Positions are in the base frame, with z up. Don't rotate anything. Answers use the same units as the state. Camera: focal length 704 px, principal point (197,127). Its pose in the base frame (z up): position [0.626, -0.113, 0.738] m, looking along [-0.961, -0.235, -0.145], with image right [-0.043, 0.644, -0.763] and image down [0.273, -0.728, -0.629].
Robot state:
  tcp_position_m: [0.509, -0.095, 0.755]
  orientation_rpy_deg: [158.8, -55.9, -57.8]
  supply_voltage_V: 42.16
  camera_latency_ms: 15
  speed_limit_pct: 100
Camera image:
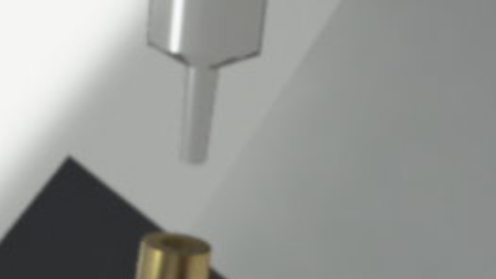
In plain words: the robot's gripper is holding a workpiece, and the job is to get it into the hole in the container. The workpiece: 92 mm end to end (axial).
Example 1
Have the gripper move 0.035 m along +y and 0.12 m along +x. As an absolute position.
[0.629, -0.060, 0.755]
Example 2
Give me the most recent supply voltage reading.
42.16 V
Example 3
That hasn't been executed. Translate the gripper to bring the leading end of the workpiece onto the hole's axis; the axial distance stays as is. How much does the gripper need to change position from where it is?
[-0.001, 0.000, 0.000]
